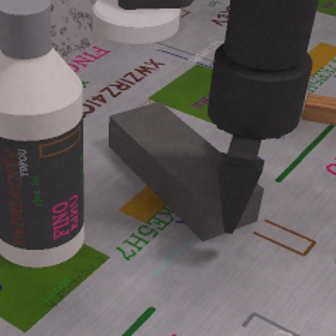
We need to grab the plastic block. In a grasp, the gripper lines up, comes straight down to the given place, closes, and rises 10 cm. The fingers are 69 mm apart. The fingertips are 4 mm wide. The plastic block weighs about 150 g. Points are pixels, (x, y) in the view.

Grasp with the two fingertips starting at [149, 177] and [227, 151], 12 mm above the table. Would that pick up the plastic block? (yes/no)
yes
